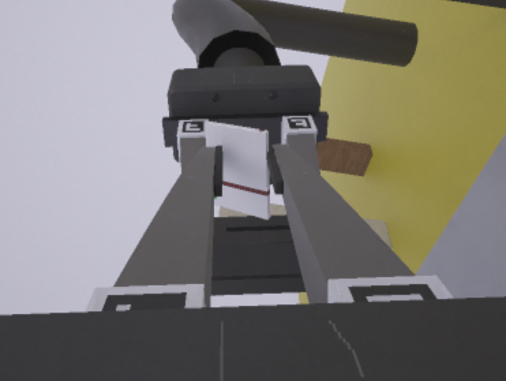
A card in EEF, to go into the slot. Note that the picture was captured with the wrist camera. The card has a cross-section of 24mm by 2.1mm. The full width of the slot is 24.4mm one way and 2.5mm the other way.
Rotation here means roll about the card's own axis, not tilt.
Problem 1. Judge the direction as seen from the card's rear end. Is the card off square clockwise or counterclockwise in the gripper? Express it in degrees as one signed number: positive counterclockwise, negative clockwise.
-32
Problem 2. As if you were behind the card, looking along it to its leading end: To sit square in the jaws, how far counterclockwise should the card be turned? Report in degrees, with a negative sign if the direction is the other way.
+32
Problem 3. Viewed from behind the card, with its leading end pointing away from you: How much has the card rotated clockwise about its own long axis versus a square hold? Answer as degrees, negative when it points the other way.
+32
